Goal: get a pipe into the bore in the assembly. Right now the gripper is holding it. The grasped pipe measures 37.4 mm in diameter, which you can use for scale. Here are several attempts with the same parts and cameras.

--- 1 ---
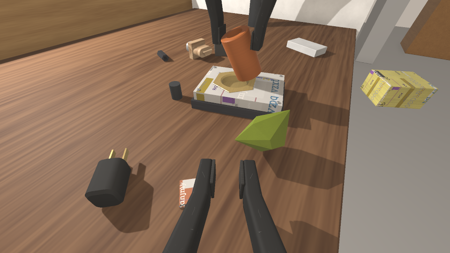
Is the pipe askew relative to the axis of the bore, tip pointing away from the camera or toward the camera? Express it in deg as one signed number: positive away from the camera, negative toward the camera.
5
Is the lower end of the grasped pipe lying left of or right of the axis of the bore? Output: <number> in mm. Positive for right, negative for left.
19.9
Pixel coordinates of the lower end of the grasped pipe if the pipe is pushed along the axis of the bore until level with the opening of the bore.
(248, 79)
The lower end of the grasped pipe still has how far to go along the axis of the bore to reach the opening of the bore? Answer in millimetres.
10.2 mm

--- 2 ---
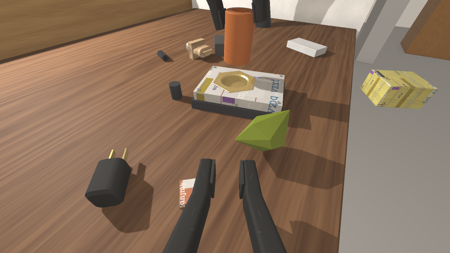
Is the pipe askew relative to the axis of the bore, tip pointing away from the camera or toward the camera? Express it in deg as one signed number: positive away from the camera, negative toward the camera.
1
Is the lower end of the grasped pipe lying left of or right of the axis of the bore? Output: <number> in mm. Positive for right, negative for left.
1.7
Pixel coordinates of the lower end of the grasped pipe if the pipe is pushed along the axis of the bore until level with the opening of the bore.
(236, 77)
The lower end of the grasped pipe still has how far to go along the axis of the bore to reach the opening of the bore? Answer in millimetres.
27.6 mm

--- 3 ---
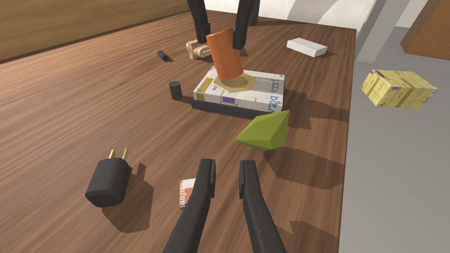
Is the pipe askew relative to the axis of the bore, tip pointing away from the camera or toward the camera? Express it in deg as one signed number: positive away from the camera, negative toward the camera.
-10
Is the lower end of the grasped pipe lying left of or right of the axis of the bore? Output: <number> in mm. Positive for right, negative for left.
-5.6
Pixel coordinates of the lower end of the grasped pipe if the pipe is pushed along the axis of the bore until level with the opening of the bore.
(231, 79)
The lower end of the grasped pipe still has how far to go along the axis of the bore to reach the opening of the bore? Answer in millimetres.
7.1 mm
